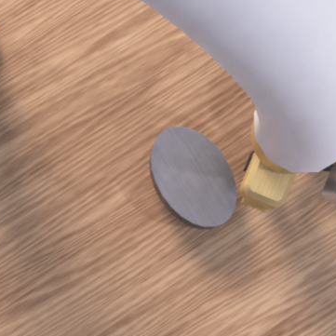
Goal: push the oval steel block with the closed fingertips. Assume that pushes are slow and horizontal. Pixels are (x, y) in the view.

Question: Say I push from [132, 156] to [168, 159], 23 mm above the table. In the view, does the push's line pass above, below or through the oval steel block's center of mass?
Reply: Above it

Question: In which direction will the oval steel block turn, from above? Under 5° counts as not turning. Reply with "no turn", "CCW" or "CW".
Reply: CW
